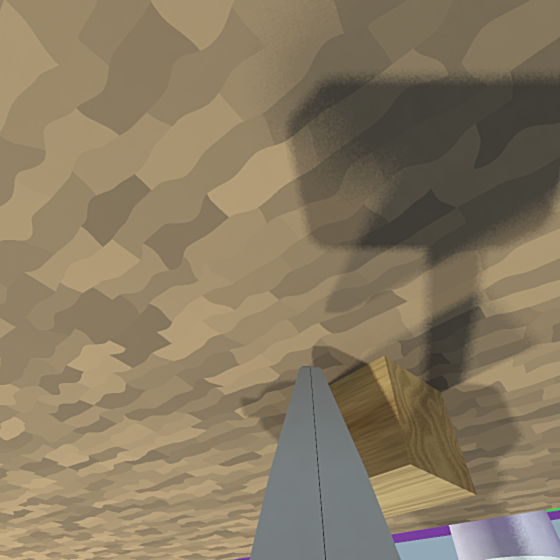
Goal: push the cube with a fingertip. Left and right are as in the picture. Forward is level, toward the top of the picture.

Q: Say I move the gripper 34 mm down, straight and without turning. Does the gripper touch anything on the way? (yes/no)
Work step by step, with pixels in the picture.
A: Path of the gripper's tip: (309, 369) to (305, 298)
Height above the table: 16 mm to -19 mm
After 16 mm, a finger hits the table at (307, 336).
Answer: yes
